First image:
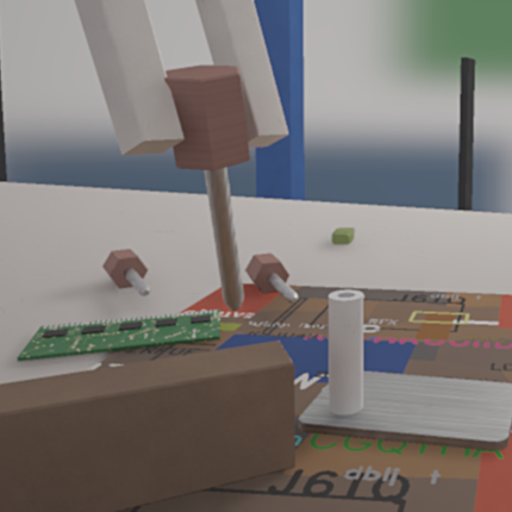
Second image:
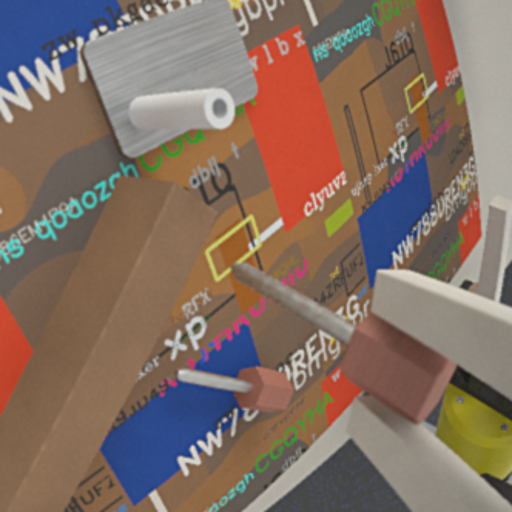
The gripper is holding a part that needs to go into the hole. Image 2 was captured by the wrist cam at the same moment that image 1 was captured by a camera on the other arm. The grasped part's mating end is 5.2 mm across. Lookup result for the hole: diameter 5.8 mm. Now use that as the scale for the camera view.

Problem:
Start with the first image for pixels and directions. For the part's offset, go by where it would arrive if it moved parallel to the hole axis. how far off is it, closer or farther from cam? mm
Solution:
closer, 29 mm

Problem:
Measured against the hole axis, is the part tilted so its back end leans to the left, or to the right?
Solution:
left

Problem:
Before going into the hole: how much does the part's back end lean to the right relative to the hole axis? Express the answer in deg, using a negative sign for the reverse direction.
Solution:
-5

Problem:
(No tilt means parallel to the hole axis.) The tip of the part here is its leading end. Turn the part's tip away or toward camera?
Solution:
toward

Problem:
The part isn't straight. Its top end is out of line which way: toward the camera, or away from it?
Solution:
toward

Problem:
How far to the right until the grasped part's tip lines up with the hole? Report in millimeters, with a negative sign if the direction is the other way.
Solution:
31

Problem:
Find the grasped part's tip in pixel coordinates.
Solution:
(235, 308)

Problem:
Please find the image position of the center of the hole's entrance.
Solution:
(346, 295)

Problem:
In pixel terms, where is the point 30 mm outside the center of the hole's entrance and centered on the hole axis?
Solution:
(346, 204)

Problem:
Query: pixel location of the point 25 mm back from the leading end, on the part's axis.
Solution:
(223, 224)

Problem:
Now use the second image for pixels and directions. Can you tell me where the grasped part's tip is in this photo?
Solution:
(233, 267)

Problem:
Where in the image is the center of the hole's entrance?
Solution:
(219, 108)

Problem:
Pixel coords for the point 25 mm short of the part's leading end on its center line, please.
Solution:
(304, 308)

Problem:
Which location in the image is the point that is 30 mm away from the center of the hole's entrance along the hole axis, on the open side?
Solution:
(304, 106)

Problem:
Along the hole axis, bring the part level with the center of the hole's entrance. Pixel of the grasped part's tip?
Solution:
(216, 262)

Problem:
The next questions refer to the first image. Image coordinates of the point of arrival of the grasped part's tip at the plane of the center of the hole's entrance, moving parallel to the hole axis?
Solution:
(235, 334)
